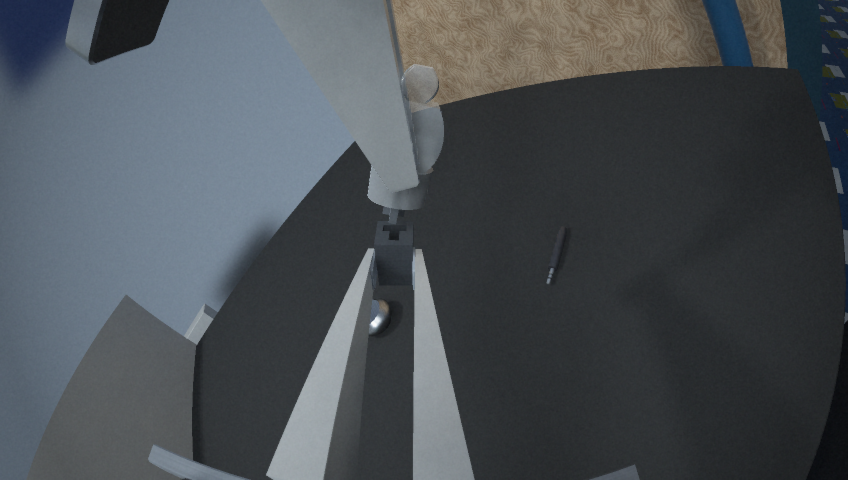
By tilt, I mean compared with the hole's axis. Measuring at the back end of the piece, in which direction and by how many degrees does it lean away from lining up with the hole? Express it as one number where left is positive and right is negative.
-11°
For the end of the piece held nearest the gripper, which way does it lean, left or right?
right
